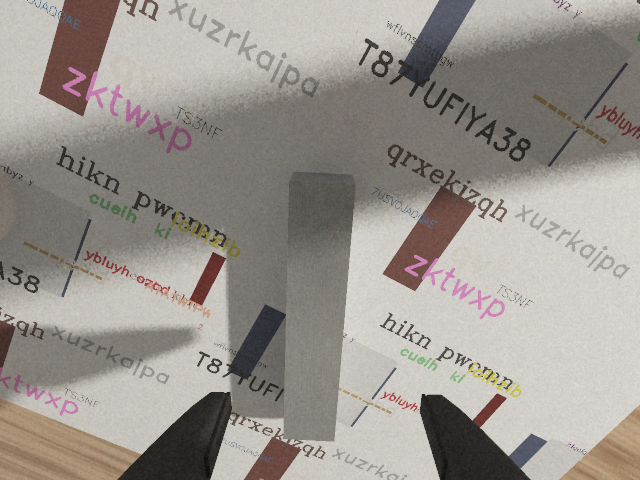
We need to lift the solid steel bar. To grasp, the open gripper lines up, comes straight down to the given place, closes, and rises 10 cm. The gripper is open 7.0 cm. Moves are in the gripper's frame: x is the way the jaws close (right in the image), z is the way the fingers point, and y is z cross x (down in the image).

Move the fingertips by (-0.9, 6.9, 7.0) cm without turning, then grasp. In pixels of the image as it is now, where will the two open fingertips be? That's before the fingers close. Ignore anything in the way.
(253, 406) and (369, 407)

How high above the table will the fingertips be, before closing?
0.9 cm

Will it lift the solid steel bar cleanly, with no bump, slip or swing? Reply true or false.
false

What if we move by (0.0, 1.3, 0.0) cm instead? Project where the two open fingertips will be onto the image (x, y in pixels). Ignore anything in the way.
(234, 428) and (417, 430)

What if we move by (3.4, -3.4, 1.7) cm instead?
(322, 298) and (507, 299)

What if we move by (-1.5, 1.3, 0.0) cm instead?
(194, 426) and (377, 428)

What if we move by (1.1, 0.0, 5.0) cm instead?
(276, 326) and (418, 327)

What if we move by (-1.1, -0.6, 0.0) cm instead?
(199, 386) and (391, 388)

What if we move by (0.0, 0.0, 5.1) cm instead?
(255, 325) and (396, 326)

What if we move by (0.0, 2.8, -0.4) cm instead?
(234, 467) and (416, 469)

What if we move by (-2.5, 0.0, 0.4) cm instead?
(168, 391) and (351, 393)
